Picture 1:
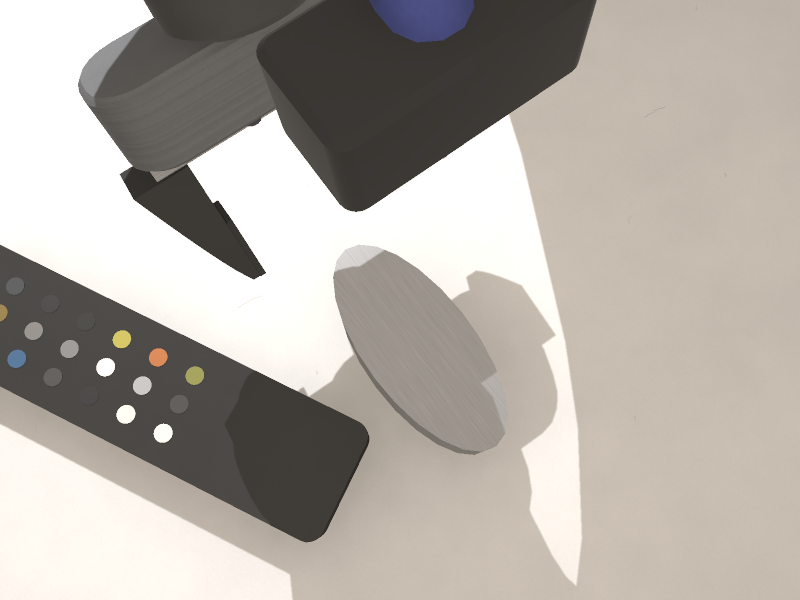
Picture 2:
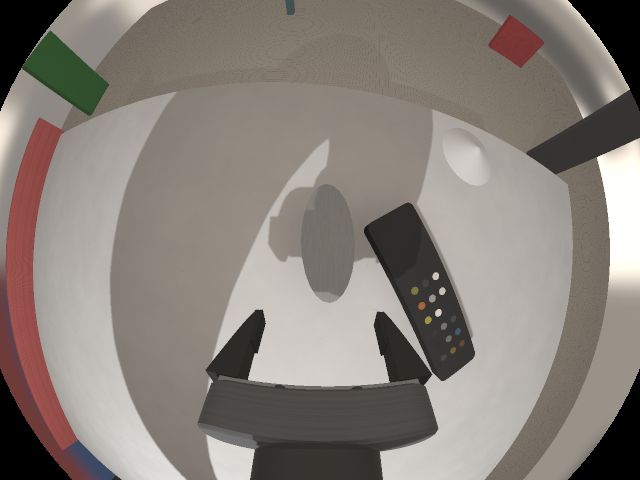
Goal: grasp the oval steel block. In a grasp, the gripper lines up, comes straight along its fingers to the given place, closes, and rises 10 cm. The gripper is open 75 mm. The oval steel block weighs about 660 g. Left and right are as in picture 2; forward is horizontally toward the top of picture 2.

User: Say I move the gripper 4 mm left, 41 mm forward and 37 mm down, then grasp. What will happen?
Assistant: It's held firmly, and lifts cleanly.

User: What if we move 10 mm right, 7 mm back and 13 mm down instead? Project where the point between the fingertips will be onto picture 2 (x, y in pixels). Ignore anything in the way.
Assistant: (333, 322)

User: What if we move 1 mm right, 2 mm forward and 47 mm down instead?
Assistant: (321, 302)

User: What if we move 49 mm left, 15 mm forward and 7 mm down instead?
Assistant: (250, 294)

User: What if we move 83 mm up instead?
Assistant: (318, 390)
